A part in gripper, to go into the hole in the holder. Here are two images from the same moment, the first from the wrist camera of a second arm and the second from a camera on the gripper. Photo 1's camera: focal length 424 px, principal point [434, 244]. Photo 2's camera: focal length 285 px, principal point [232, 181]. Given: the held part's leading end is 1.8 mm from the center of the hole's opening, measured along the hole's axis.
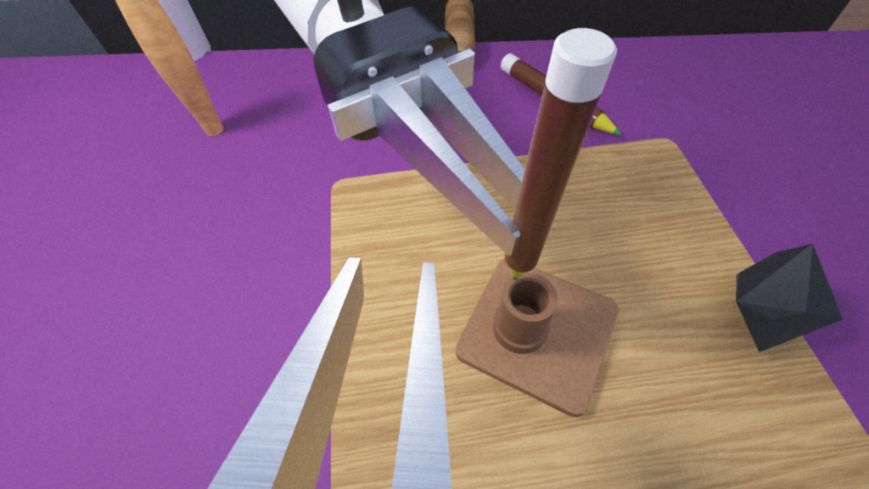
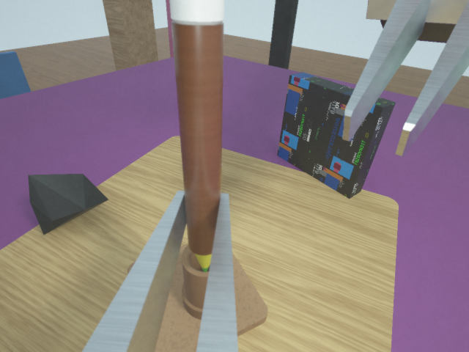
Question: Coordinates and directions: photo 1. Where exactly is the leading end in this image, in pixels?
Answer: [514, 278]
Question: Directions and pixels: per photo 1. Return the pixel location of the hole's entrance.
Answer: [530, 296]
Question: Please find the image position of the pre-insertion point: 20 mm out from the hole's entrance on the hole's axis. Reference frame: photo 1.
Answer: [536, 277]
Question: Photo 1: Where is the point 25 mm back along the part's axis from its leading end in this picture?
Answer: [522, 254]
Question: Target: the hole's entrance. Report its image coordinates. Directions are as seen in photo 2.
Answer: [206, 255]
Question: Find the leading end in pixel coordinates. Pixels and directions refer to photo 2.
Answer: [205, 271]
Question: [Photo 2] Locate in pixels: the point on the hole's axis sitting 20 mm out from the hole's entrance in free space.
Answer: [205, 232]
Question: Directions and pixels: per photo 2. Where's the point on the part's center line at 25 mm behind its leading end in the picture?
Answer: [204, 238]
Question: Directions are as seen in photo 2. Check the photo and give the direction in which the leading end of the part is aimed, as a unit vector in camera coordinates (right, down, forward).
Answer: [-0.03, 0.82, 0.57]
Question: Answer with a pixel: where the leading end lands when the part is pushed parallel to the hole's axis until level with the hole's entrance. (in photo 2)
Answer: [205, 273]
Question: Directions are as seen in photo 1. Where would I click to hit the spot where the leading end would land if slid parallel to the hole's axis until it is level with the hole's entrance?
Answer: [514, 280]
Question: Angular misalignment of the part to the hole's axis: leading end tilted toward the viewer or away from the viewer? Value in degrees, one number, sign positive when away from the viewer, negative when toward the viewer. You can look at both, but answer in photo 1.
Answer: 1
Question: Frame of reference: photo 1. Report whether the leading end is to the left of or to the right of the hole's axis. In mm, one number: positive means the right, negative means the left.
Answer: -9.9
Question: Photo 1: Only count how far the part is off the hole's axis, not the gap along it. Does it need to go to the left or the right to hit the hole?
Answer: right
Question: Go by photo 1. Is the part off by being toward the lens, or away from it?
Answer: Away from the lens, 6.5 mm.
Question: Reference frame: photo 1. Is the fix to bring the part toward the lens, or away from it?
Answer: Toward the lens, 6.5 mm.
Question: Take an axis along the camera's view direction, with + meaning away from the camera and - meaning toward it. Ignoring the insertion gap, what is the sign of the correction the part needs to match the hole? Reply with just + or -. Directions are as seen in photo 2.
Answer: +
